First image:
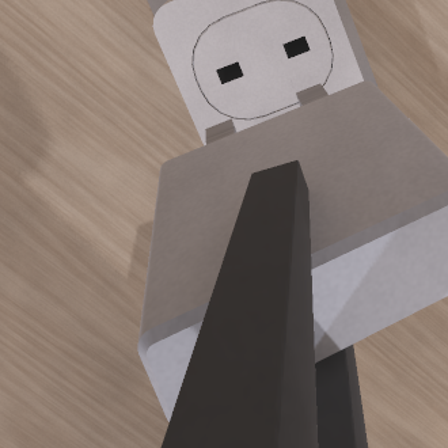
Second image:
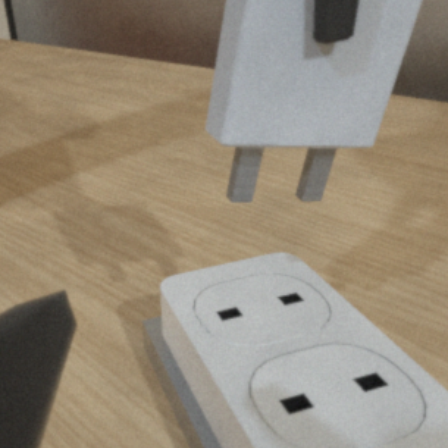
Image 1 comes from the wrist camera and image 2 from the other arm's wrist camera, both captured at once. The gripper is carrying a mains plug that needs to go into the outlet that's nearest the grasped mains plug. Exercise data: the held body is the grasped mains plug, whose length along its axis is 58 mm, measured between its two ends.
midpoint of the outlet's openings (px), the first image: (263, 60)
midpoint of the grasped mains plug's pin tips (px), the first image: (266, 112)
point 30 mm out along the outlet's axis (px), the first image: (260, 100)
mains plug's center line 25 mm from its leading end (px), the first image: (285, 166)
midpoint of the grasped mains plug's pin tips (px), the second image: (273, 200)
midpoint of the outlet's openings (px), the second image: (260, 306)
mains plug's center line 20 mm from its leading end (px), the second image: (290, 132)
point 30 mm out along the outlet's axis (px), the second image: (266, 225)
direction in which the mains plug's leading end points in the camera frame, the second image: [-0.09, 0.86, 0.50]
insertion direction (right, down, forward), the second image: [0.07, 0.85, 0.51]
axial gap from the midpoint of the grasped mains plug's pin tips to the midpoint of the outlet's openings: 38 mm
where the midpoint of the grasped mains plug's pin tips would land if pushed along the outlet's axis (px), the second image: (265, 305)
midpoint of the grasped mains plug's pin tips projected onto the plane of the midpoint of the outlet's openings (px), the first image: (268, 58)
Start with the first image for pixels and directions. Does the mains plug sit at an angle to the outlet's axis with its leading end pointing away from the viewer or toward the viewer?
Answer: away
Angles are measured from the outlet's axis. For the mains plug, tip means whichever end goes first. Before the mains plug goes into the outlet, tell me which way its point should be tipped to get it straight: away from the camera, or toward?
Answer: Toward
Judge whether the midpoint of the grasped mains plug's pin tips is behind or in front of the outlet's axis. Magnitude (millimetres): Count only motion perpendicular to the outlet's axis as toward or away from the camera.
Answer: 1 mm in front
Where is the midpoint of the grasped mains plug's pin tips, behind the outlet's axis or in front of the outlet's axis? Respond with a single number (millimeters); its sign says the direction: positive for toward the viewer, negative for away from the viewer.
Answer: 1
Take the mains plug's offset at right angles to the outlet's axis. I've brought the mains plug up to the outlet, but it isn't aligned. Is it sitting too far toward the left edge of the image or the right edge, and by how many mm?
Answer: The right edge, 1 mm
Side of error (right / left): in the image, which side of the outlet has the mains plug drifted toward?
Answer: Right
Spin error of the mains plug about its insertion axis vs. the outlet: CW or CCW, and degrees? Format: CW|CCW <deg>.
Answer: CW 3.1
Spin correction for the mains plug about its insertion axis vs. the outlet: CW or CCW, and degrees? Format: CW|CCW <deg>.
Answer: CCW 3.1
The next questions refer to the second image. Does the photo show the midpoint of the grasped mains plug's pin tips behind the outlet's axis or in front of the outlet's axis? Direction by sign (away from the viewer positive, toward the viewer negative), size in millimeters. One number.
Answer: 1
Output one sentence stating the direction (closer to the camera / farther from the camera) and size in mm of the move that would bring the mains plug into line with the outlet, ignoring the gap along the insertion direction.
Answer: Move it 1 mm closer to the camera.
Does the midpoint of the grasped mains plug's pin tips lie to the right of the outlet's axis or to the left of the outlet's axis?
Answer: right
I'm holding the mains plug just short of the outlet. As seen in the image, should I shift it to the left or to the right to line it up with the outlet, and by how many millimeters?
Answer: To the left, 1 mm
